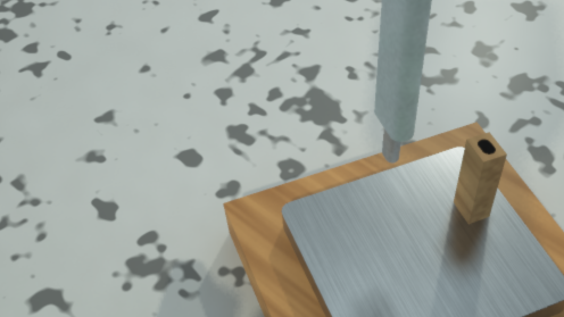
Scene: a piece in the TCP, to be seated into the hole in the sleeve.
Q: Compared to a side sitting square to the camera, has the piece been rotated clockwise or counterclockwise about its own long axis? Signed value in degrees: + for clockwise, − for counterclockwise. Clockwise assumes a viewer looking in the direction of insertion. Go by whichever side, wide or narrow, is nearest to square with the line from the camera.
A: -30

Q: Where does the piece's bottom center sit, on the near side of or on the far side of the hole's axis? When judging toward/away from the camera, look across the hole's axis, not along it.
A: Near side

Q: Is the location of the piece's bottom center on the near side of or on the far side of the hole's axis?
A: Near side

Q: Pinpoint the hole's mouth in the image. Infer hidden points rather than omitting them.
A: (486, 146)

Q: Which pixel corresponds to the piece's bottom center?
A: (390, 155)

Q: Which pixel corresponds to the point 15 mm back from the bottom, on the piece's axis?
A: (396, 91)

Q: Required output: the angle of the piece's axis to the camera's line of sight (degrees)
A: 44

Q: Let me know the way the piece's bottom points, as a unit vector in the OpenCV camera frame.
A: [0.00, 0.61, 0.80]

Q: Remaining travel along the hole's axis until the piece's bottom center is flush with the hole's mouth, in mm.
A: 7 mm

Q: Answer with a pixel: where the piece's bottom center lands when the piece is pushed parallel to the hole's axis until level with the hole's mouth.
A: (388, 180)

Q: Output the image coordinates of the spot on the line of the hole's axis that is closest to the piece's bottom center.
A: (492, 121)

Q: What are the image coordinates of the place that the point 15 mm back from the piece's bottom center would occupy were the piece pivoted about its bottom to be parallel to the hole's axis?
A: (395, 91)
